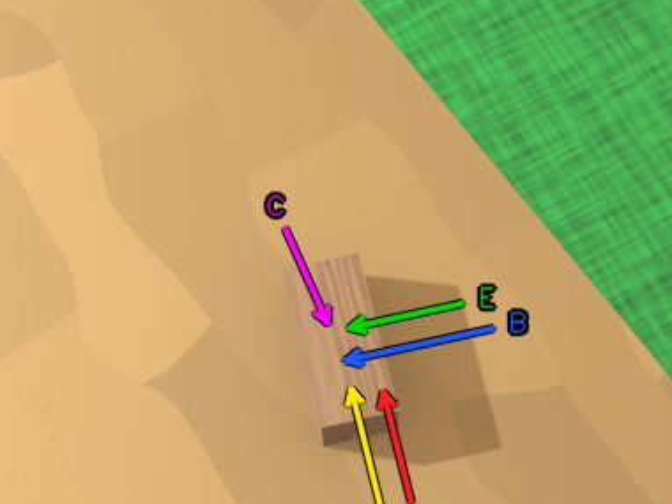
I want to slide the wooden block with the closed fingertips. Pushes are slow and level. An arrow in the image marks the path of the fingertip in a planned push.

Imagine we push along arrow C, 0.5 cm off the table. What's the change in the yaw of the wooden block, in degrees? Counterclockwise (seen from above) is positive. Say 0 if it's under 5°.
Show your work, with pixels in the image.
The push goes from (285, 229) to (327, 322).
In the image, it goes mostly down.
The center of mass is at (341, 349).
The push's line passes through the center of mass.
Pushing down, through the center of mass, slides it with almost no turn.
Answer: 0
